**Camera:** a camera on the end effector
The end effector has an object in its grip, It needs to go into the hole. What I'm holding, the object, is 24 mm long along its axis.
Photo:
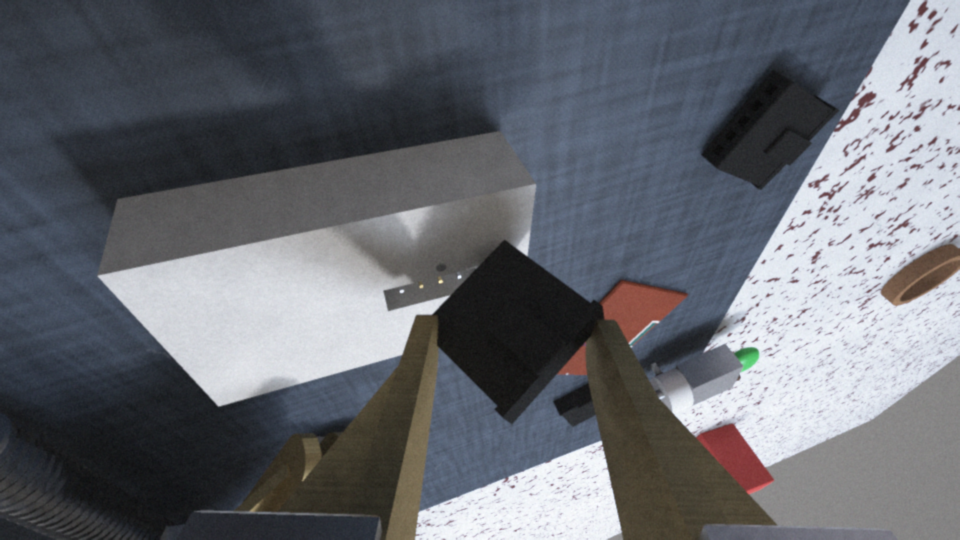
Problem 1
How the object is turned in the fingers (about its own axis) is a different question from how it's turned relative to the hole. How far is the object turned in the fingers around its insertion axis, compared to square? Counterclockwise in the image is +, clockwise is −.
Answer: 23°
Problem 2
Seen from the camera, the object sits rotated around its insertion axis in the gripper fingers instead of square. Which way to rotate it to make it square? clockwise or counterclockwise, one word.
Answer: clockwise
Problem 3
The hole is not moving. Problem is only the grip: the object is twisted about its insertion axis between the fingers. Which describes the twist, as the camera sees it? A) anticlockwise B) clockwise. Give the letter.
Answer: A
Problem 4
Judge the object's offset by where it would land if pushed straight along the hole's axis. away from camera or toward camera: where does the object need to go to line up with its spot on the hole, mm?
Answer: away from camera, 2.5 mm
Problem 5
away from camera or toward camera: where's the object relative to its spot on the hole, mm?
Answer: toward camera, 2.5 mm
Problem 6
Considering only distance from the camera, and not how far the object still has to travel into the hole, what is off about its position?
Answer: It is too close to the camera
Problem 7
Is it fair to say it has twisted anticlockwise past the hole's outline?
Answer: Yes
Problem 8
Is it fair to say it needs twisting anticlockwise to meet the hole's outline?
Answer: No
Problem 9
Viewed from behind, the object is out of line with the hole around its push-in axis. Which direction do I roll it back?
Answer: Clockwise
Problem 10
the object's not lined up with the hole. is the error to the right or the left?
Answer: to the right
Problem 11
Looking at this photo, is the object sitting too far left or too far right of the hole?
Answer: It's sitting too far right.
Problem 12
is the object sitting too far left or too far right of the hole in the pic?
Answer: too far right
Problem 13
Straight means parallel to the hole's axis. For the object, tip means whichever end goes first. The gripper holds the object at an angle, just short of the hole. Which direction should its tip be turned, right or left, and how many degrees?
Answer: Right, 23 degrees
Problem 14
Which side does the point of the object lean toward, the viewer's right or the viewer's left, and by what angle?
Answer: The viewer's left, 23°
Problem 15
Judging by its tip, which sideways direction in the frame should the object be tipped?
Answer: Right
